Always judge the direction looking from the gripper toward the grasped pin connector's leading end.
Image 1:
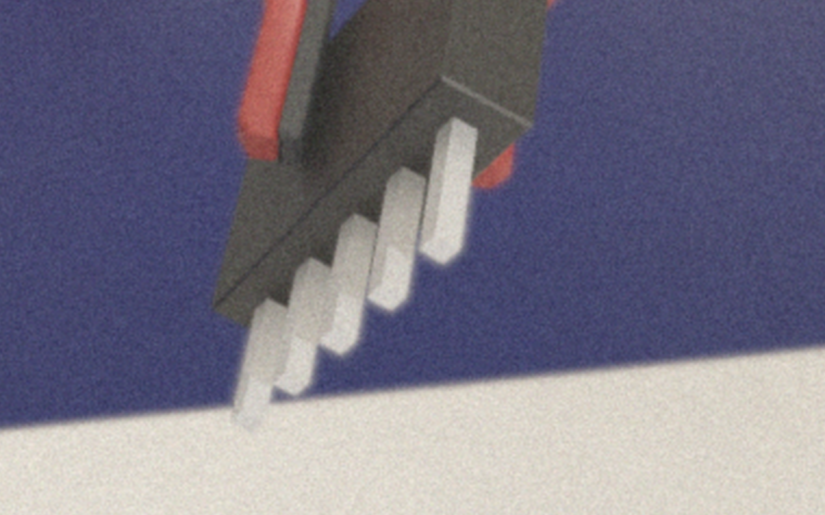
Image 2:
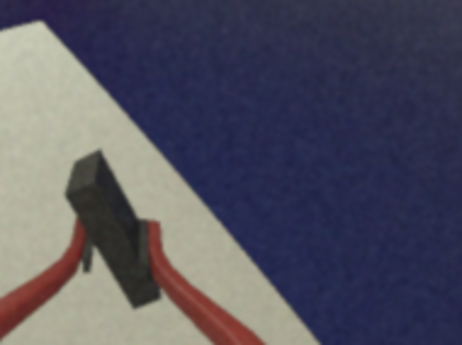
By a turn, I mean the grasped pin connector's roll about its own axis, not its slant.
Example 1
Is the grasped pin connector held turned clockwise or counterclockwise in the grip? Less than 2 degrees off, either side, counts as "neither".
Counterclockwise
